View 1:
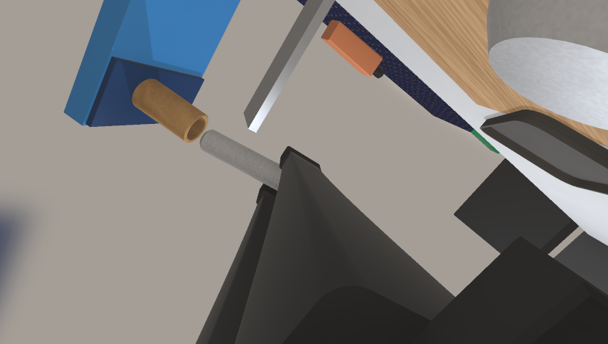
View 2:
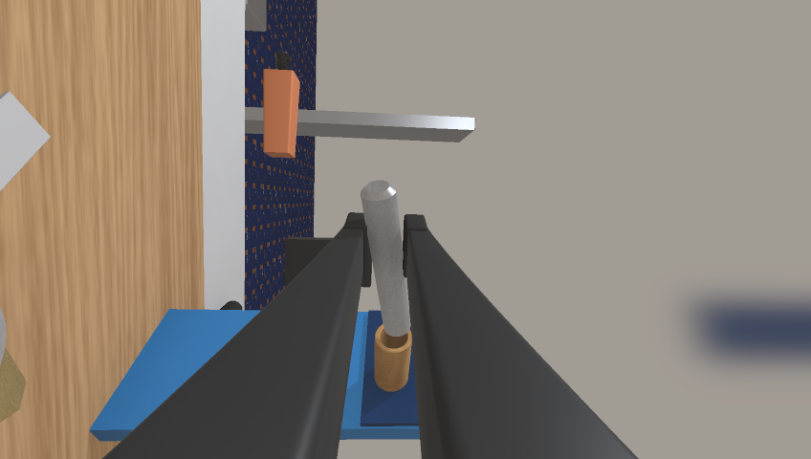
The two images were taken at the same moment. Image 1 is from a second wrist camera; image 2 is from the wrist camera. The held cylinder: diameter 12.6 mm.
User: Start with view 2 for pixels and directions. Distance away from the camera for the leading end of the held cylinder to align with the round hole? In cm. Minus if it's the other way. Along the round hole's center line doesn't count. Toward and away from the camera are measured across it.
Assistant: 0.0

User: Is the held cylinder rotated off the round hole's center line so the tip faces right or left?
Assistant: Right
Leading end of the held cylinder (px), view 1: (204, 138)
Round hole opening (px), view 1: (197, 129)
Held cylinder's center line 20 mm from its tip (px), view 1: (237, 155)
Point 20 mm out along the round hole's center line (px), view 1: (227, 150)
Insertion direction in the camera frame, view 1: [-0.82, -0.57, 0.03]
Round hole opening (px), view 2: (393, 336)
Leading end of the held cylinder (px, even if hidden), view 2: (397, 328)
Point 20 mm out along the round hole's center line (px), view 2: (395, 307)
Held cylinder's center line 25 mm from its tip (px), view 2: (392, 291)
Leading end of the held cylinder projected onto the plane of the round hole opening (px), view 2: (397, 336)
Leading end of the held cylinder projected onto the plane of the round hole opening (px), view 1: (195, 131)
